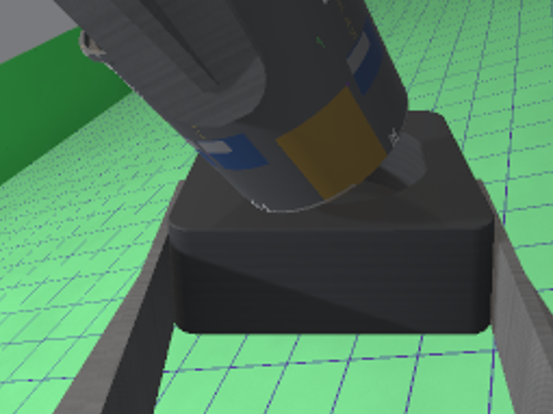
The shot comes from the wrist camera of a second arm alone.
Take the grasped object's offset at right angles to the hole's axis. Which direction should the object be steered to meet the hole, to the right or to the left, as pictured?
It should be steered to the right.

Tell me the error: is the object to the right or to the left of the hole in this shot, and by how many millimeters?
To the left, 1.7 millimeters

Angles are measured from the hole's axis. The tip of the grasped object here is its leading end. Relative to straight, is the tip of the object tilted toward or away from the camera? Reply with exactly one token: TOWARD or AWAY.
AWAY

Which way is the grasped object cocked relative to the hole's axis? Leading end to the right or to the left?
right

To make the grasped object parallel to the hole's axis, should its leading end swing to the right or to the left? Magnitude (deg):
28 degrees left

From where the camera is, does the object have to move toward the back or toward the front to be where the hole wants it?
back

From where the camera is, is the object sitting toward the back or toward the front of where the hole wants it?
front
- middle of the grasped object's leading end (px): (321, 134)
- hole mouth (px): (327, 154)
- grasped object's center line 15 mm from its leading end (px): (289, 89)
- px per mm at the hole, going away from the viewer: 1.5
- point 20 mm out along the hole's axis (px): (326, 88)
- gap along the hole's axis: 17.0 mm
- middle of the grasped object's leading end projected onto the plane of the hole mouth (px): (322, 198)
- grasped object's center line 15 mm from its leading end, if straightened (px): (320, 74)
